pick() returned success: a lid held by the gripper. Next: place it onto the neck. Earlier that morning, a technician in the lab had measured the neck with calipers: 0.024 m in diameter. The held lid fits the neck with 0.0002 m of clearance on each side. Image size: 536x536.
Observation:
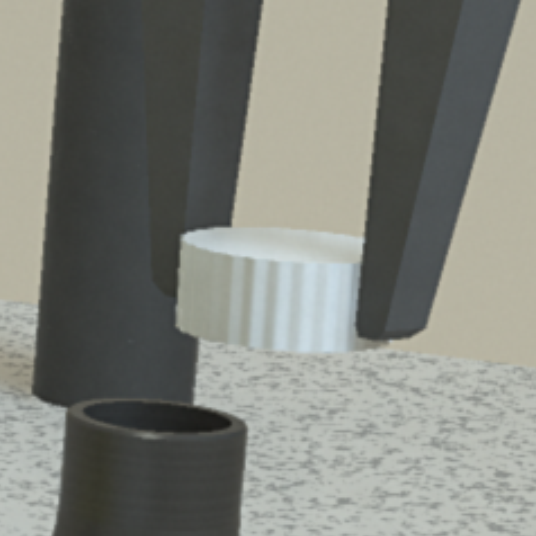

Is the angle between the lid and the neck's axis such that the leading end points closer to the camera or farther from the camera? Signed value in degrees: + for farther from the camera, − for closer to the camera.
0
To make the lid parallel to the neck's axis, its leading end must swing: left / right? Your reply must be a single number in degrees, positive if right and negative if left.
-1
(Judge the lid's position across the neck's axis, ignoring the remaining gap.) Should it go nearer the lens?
Yes
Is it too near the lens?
No
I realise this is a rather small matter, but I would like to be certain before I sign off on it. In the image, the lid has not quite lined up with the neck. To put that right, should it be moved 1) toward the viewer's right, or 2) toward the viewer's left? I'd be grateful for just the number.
2
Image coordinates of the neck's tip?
(157, 416)
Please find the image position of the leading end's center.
(284, 331)
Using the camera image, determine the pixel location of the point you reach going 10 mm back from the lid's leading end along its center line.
(289, 258)
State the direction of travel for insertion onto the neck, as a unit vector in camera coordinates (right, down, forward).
[-0.11, 0.97, 0.22]
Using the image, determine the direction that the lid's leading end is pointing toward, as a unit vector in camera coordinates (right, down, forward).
[-0.08, 0.97, 0.22]
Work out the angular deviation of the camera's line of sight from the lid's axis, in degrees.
80
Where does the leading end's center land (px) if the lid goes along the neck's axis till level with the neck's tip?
(278, 404)
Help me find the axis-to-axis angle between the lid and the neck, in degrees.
1
